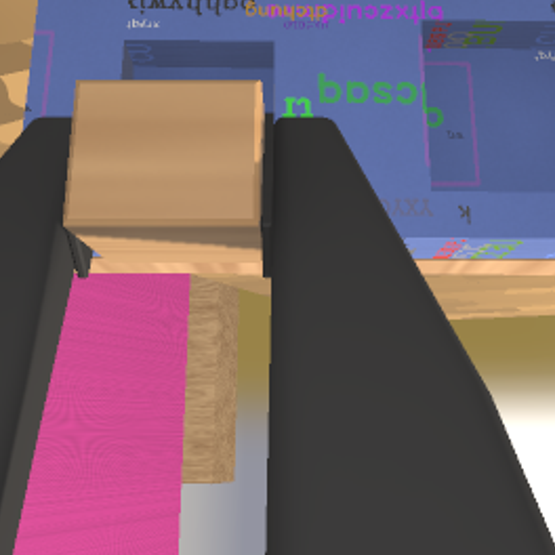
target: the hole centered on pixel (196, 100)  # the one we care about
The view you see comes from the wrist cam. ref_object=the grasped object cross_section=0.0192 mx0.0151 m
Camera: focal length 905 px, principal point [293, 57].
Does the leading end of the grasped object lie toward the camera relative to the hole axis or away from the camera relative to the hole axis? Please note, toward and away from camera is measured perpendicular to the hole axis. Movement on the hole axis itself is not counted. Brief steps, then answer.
Leading end at [190, 202], hole at [196, 100]
Gap along the axis ≈ 35.3 mm
Pushed straight in, it lands at [207, 253]
Its miss has a component of 150.6 px toward the camera
Scale that way ≈ 5.78 px/mm
Offset = 150.6 / 5.78 = 26.1 mm
=> Toward

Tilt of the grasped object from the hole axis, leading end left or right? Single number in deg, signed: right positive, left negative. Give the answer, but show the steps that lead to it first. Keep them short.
Leading end at [190, 202]
20 mm back along its center line: [170, 162]
If it were straight, that would be at [175, 158]
The difference has a component of 6.1 px left
At about 9.59 px/mm, that's 6.1 / 9.59 = 0.6 mm
Its back end leans asin(0.6 / 20) = 2° that way, so its leading end points right
=> 2

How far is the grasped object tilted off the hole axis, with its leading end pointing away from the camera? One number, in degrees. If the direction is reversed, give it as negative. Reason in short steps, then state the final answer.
If it were straight, the grasped object would be seen about 14° from end-on
It's seen about 14° from end-on
Its back end leans 14 - 14 = 0°
=> 0

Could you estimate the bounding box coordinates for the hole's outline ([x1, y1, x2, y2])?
[114, 39, 274, 164]

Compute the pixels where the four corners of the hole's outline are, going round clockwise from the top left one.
[124, 39], [274, 41], [273, 164], [114, 163]

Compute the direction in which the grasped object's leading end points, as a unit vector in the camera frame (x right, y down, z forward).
[0.00, 0.36, 0.93]
